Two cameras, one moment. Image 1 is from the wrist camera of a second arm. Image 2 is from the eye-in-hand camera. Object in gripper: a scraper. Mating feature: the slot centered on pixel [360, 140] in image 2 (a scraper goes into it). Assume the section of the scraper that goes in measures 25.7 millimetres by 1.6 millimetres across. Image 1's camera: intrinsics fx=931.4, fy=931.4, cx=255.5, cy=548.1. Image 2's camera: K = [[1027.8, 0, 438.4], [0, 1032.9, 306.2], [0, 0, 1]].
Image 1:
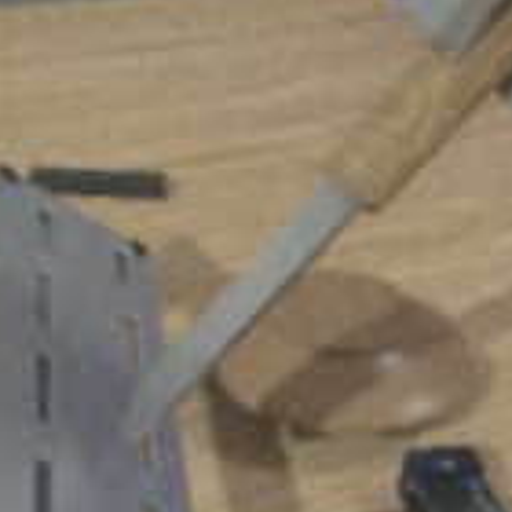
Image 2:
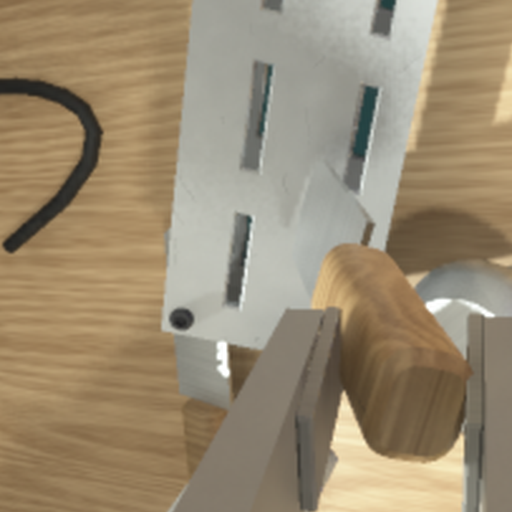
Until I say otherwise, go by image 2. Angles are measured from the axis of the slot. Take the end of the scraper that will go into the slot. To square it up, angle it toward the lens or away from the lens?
Toward the lens
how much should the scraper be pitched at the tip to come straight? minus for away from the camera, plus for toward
+15°
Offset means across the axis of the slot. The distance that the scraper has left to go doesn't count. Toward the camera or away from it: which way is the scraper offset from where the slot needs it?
Away
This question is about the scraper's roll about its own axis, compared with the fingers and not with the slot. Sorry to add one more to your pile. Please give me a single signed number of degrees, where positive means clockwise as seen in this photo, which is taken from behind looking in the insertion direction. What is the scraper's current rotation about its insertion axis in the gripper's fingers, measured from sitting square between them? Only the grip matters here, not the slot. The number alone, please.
16
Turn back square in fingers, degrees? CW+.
-16°
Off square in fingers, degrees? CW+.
+16°
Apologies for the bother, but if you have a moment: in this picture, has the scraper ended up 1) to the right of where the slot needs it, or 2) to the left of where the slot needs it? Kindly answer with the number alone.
2
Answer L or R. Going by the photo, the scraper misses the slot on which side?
L
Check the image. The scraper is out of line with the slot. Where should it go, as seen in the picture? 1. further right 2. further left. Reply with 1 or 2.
1
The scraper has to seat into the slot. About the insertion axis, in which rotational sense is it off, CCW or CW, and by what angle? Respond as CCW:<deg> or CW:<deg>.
CW:7
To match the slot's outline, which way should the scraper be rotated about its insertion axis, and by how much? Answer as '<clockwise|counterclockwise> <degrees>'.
counterclockwise 7
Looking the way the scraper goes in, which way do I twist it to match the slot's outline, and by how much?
Counterclockwise, 7°
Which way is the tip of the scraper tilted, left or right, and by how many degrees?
Left, 12 degrees
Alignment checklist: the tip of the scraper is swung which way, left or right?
left
